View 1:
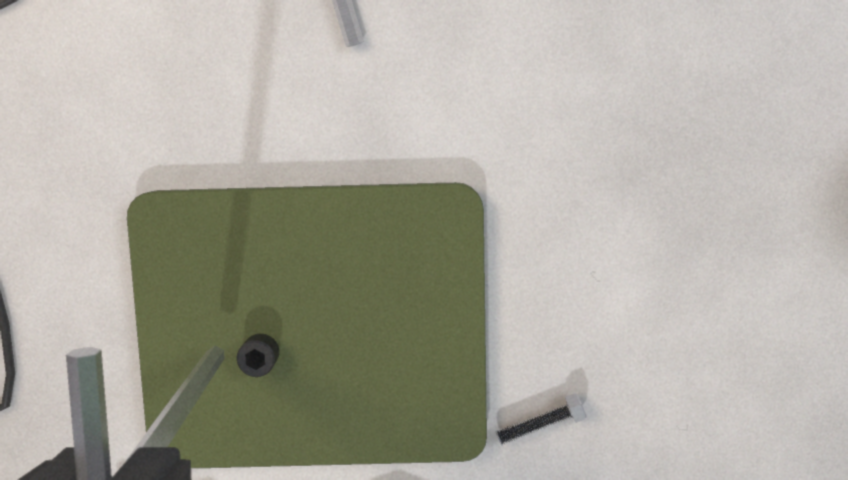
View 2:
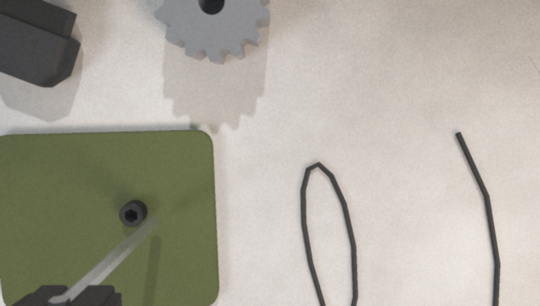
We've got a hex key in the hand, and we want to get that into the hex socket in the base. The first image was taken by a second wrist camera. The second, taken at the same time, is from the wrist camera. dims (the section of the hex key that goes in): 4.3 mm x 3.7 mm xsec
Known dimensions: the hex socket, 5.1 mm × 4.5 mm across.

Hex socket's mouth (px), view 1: (255, 359)
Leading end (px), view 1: (216, 354)
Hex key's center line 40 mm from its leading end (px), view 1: (162, 430)
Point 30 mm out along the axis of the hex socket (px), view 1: (219, 410)
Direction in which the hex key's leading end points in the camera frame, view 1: [-0.04, -0.18, 0.98]
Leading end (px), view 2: (153, 222)
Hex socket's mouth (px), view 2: (131, 215)
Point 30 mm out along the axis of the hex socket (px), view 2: (101, 243)
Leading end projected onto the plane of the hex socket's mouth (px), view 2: (154, 220)
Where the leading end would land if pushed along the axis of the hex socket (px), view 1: (218, 351)
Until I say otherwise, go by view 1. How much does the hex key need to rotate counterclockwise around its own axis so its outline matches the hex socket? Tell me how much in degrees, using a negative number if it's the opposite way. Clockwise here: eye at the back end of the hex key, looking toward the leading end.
2
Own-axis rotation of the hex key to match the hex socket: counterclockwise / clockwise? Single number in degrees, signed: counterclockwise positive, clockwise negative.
2
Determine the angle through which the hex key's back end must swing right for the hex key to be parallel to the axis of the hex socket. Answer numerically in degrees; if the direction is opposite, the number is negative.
-2
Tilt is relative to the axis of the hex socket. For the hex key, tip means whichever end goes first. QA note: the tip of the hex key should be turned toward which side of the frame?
Right
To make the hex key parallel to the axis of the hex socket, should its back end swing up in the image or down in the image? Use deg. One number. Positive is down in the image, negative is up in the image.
-1
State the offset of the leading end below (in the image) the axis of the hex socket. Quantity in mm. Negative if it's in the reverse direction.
-1.8
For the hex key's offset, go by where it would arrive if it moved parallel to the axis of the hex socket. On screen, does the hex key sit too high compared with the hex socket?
Yes
